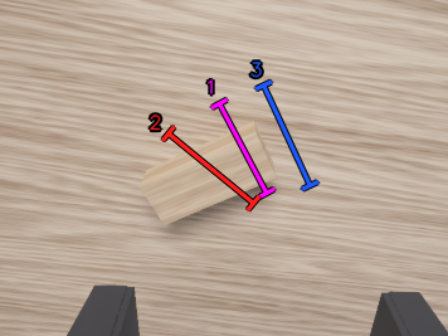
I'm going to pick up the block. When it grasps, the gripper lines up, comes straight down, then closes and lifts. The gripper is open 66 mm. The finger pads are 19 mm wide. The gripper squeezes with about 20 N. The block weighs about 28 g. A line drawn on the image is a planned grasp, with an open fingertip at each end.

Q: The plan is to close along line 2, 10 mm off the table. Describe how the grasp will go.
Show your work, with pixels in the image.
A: Open fingertips: (168, 133) and (253, 203)
Way in: clear.
The fingers overlap it by 13 mm from their tips.
Width at the pads: 37 mm
Once gripped, the pads press on it head-on.
Weight: about 28 g
Center of mass: (208, 173), 3 mm horizontally from the middle of where it's gripped
The pads can hold that.
Answer: It's held firmly, and lifts cleanly.
